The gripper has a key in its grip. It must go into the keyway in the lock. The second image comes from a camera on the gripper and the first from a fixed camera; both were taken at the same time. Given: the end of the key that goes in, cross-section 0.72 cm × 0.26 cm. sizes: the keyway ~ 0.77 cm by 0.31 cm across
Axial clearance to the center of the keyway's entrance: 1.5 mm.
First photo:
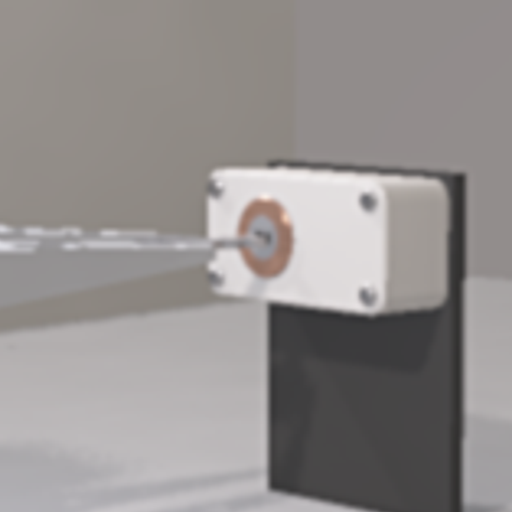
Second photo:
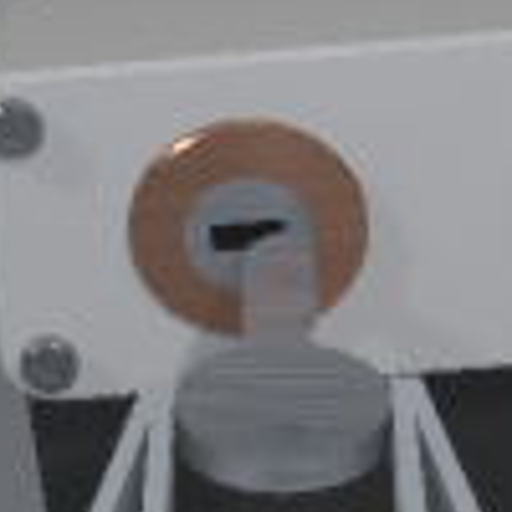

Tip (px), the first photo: [265, 240]
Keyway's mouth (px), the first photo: [262, 237]
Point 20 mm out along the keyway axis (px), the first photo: [209, 241]
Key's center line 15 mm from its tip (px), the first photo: [226, 243]
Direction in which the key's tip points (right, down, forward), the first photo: [0.61, -0.08, 0.79]
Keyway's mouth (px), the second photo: [248, 235]
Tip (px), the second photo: [280, 245]
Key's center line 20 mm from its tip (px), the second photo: [281, 345]
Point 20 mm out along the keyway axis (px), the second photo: [247, 334]
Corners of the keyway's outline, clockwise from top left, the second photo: [209, 225], [284, 219], [287, 246], [212, 252]
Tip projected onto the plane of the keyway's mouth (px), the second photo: [280, 238]
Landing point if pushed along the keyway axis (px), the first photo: [269, 240]

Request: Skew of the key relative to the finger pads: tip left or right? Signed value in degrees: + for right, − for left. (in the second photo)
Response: 0

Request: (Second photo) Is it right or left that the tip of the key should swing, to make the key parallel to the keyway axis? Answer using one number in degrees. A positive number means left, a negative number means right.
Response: 0

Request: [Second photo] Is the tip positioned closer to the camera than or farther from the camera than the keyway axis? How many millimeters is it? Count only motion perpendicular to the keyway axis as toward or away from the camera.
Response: 0.3 mm farther

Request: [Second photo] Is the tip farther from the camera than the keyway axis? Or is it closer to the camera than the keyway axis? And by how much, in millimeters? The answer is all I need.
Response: 0.3 mm farther

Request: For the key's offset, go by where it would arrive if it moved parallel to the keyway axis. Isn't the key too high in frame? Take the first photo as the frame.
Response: No
